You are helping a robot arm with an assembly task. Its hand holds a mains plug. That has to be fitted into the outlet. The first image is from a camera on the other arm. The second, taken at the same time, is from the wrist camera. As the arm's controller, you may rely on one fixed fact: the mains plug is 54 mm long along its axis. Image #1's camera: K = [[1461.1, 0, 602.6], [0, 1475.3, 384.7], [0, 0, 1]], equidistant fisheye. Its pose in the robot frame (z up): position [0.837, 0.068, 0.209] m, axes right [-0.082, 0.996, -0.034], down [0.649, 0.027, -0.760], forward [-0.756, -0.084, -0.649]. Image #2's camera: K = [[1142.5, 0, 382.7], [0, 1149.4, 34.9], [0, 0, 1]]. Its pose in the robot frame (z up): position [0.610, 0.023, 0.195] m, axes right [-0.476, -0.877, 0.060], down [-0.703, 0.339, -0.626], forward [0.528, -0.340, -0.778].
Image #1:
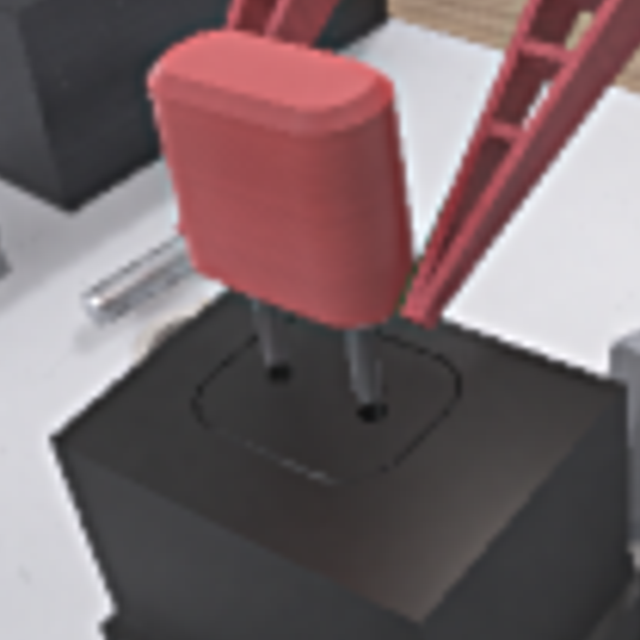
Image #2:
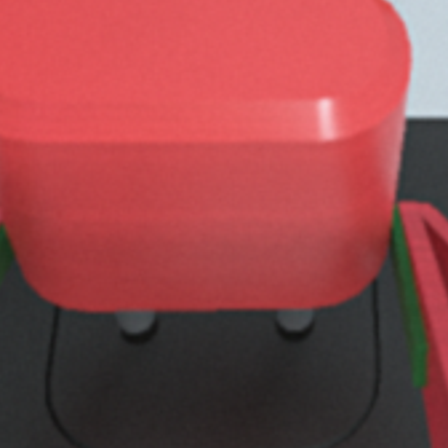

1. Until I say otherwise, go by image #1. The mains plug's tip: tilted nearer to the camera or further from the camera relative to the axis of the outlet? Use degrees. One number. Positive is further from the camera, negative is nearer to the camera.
0
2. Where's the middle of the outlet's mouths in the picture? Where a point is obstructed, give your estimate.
[325, 392]
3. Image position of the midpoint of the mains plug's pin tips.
[323, 376]
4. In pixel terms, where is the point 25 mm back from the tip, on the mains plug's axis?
[297, 244]
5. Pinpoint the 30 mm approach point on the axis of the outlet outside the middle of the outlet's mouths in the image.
[294, 234]
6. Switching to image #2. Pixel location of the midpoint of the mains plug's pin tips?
[216, 316]
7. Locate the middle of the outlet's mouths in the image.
[217, 325]
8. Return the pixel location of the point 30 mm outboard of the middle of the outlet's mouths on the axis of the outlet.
[201, 199]
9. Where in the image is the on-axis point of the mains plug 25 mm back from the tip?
[203, 211]
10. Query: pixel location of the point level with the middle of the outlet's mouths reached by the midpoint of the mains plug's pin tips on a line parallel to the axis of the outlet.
[217, 326]
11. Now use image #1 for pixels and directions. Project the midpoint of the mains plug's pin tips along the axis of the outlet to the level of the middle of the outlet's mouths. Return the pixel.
[326, 391]
